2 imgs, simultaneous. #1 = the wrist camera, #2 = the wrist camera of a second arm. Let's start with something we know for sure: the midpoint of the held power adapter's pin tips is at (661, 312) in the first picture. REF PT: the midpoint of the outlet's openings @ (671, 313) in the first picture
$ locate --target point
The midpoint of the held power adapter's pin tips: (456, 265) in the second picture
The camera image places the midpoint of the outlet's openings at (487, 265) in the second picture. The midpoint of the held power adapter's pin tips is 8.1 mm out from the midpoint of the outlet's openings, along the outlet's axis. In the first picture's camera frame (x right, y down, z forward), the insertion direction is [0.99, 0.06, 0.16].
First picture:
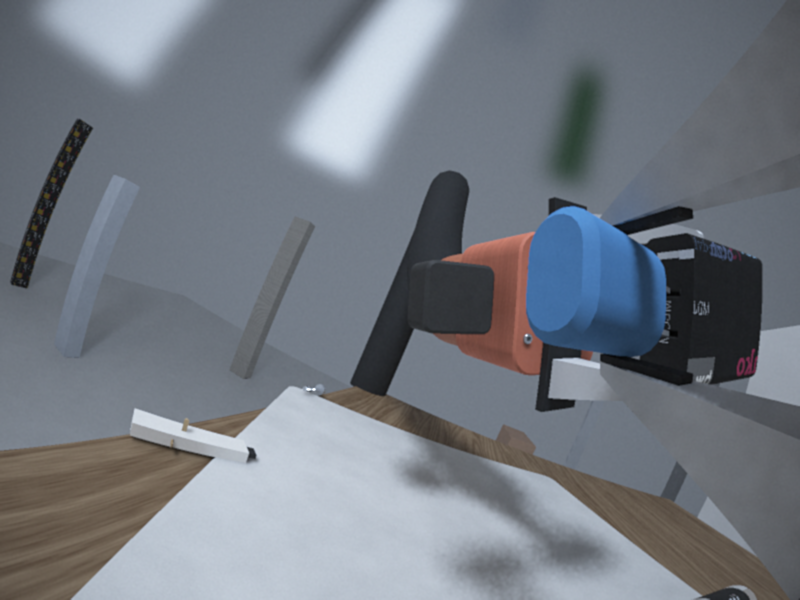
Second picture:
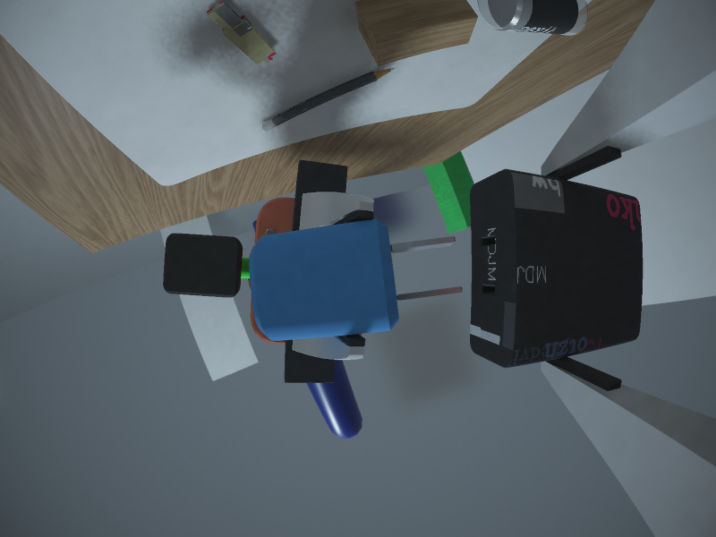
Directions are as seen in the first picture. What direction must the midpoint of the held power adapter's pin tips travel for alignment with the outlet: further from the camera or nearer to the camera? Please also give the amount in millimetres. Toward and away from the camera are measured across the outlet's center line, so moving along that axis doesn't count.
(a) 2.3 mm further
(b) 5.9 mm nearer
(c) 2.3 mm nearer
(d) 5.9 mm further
a

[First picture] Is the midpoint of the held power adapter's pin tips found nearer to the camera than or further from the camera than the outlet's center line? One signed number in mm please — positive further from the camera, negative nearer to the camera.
-2.3

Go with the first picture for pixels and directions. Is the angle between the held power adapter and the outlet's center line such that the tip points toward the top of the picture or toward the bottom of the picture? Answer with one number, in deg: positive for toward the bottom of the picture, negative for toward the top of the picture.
+7.3

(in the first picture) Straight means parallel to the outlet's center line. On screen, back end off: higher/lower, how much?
Higher, 7.3°

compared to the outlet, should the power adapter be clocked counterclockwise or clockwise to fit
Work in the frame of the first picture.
clockwise

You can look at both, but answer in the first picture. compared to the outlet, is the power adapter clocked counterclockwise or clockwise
counterclockwise

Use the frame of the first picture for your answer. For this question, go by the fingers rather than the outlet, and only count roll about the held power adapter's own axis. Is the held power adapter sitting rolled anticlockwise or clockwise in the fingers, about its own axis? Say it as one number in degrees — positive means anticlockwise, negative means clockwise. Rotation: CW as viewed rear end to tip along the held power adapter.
+4.2

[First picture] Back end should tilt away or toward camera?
away

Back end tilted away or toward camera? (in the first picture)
toward
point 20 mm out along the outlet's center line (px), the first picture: (630, 310)
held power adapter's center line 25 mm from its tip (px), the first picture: (622, 297)
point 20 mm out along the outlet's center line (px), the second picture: (416, 265)
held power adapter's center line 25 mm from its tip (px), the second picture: (361, 277)
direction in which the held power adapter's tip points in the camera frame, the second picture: [0.99, -0.12, -0.11]
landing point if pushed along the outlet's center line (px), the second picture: (483, 265)
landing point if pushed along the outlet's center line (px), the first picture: (676, 313)
